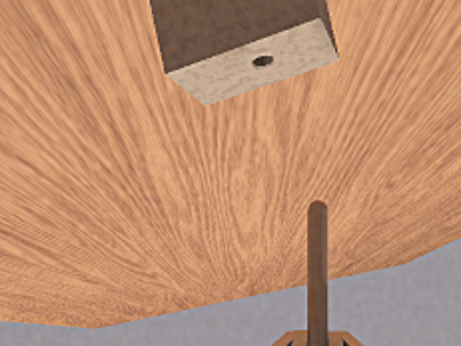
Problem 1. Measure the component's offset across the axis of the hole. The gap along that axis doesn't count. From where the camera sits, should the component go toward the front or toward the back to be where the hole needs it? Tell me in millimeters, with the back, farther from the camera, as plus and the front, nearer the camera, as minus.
+3 mm
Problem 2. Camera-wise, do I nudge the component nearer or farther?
farther
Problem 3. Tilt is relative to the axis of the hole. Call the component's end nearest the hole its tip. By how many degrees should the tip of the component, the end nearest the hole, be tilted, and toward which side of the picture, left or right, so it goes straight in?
13° to the left
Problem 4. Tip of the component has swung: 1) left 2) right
2
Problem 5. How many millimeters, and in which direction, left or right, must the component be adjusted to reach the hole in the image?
5 mm, left
